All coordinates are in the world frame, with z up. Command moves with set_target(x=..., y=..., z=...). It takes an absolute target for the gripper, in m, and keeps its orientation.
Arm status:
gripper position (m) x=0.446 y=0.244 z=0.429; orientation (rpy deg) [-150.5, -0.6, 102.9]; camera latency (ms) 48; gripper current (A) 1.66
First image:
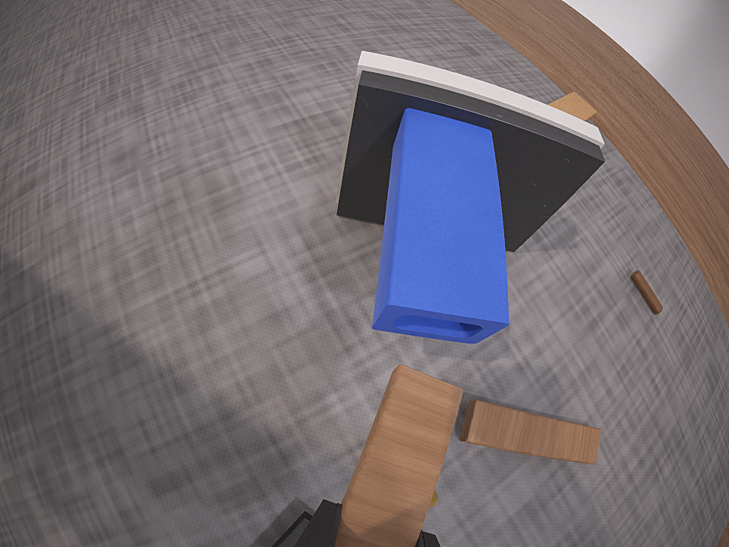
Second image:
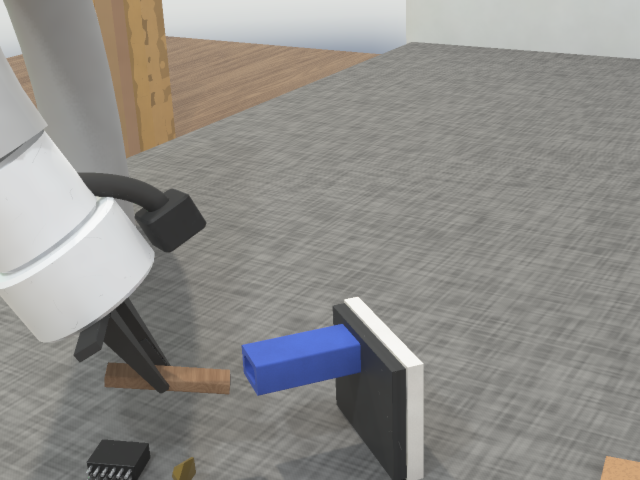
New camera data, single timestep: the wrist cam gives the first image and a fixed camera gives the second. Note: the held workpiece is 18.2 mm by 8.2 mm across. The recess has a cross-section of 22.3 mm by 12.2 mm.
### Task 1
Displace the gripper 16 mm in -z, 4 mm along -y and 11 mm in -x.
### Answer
set_target(x=0.435, y=0.240, z=0.413)
